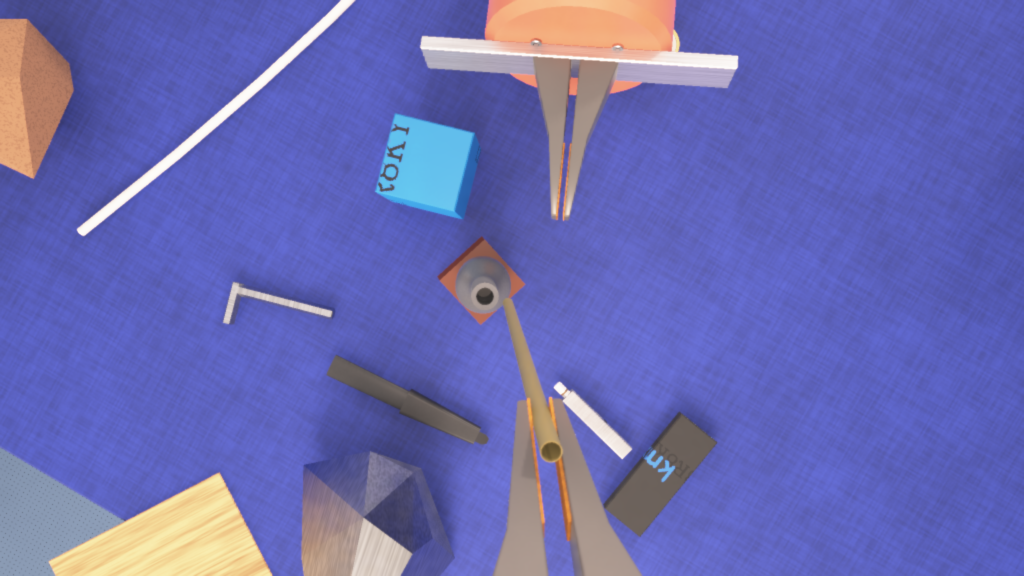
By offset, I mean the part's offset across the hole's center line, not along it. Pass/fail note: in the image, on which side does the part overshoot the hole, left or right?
Right

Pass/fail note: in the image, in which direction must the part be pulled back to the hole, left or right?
Left

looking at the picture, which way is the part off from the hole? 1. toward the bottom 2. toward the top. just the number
1

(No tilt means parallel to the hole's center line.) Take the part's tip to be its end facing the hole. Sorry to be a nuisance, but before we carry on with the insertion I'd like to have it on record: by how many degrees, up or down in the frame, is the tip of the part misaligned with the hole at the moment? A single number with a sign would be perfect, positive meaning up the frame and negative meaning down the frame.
+2.5°

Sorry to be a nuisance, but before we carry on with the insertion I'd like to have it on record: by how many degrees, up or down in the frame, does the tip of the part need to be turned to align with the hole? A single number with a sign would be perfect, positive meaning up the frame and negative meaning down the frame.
-2.5°

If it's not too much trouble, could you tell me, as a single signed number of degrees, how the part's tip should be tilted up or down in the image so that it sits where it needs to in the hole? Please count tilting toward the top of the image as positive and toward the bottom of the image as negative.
-2.5°
